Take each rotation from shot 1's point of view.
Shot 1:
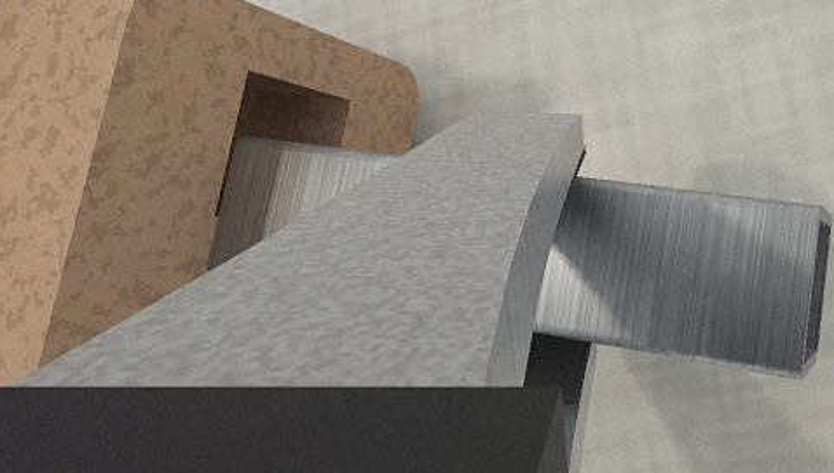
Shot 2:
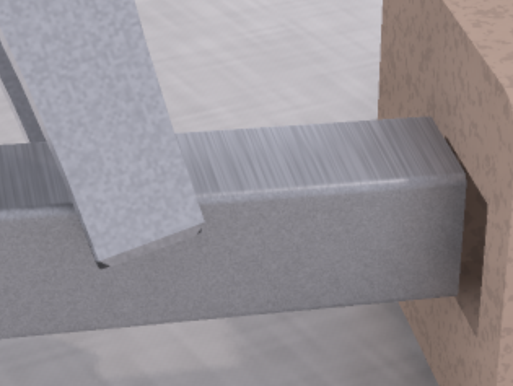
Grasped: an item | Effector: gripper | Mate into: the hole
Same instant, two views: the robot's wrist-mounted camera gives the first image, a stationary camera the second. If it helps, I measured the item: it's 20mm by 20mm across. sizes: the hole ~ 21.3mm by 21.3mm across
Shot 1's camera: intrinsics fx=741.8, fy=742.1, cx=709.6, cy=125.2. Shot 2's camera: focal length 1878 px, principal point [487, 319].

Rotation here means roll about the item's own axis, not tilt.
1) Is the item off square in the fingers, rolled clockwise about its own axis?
Yes
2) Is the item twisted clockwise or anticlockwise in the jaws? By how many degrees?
Clockwise, 30°
